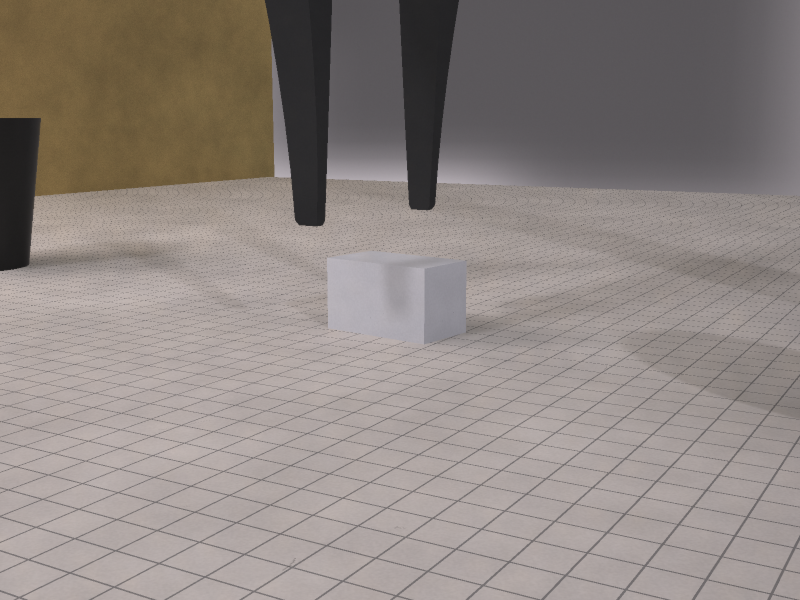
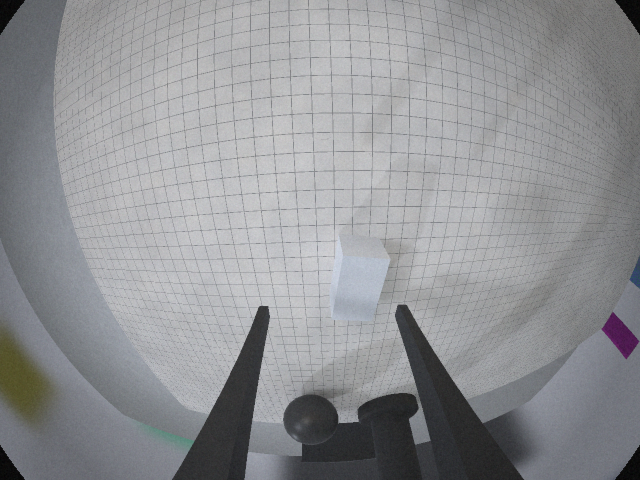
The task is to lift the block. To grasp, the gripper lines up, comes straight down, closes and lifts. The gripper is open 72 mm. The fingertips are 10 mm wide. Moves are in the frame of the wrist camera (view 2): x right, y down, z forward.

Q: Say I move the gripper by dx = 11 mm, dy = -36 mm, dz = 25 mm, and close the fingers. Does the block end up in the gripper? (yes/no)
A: yes
